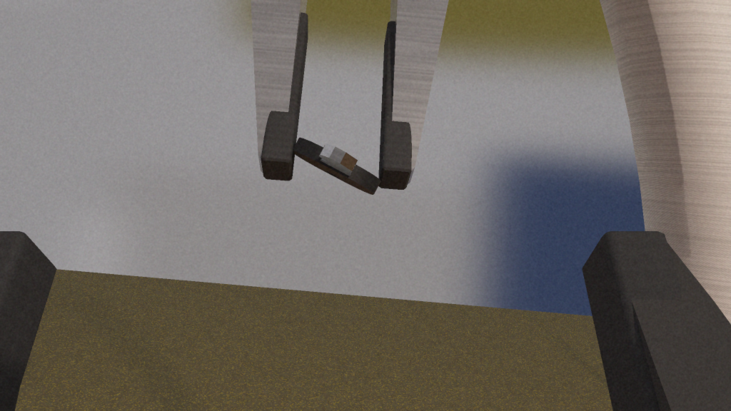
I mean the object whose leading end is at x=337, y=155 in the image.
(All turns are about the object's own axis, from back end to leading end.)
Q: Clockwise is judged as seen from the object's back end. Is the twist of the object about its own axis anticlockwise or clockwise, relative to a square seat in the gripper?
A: anticlockwise
